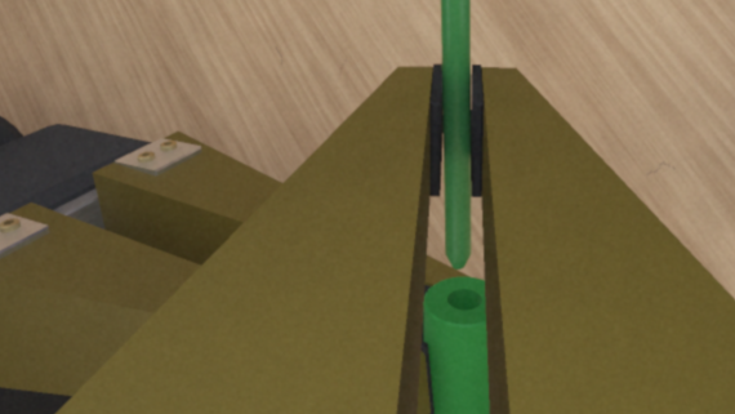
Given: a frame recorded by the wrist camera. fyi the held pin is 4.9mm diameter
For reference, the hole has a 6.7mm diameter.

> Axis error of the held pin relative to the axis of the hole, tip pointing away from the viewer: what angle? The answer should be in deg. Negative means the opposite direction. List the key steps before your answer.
If it were straight, the held pin would be seen about 56° from end-on
It's seen about 53° from end-on
Its back end leans 56 - 53 = 3° toward the viewer, so its tip points away from the viewer
Final answer: 3
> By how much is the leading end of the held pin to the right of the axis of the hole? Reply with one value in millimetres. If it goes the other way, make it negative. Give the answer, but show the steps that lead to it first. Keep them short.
Tip at x=458, y=265, hole at x=464, y=299
Gap along the axis ≈ 7.7 mm
Pushed straight in, it lands at x=457, y=299
Its miss has a component of 6.5 px to the left
Scale that way ≈ 5.18 px/mm
Offset = 6.5 / 5.18 = 1.3 mm
Final answer: -1.3
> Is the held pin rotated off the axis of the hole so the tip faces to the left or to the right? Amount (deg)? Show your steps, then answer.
Tip at x=458, y=265
50 mm back along its center line: x=455, y=18
If it were straight, that would be at x=461, y=13
The difference has a component of 5.9 px to the left
At about 5.98 px/mm, that's 5.9 / 5.98 = 1.0 mm
Its back end leans asin(1.0 / 50) = 1° that way, so its tip points to the right
Final answer: 1° right
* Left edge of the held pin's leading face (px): x=451, y=265
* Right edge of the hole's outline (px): x=481, y=299
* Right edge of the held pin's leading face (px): x=465, y=265
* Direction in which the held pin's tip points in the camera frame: [0.01, 0.91, 0.41]
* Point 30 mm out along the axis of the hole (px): x=466, y=160
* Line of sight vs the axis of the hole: 54°
